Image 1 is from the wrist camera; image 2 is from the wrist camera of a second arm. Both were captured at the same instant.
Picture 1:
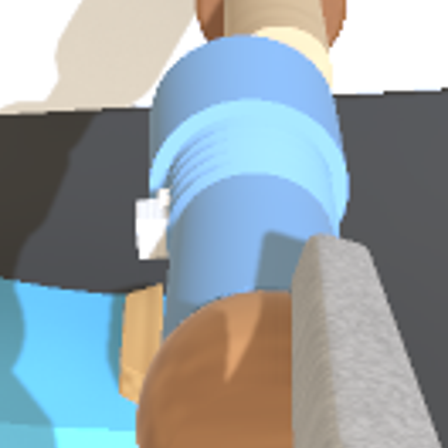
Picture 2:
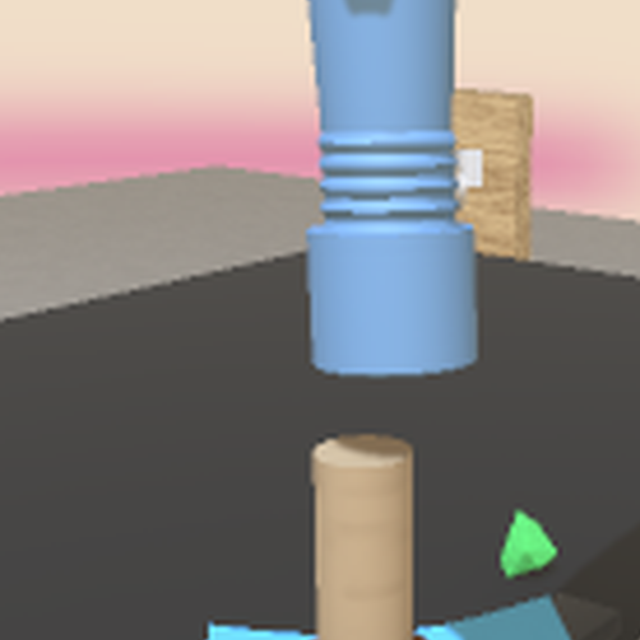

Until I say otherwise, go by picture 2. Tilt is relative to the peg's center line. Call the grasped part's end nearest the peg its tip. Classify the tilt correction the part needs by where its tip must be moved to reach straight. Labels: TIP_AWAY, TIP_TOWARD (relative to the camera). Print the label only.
TIP_AWAY
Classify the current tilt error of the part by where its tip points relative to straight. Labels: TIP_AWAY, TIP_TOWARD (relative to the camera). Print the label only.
TIP_TOWARD
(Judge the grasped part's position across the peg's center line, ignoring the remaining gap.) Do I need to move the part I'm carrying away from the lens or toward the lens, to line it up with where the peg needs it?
I need to move it toward the lens.
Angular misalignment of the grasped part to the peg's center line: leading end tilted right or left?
Right
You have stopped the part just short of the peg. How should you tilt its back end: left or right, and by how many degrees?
Right, 2°
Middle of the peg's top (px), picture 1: x=279, y=76
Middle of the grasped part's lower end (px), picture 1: x=242, y=118
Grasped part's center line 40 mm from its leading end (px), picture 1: x=263, y=364
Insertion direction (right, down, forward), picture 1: [0.00, -0.31, 0.95]
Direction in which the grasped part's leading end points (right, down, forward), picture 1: [-0.02, -0.41, 0.91]
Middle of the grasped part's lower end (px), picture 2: x=396, y=362
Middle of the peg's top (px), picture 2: x=363, y=451
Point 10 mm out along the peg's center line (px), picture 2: x=362, y=353
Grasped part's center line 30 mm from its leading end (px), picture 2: x=384, y=52
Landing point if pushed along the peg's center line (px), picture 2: x=396, y=445
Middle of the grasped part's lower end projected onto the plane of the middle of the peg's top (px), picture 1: x=240, y=86
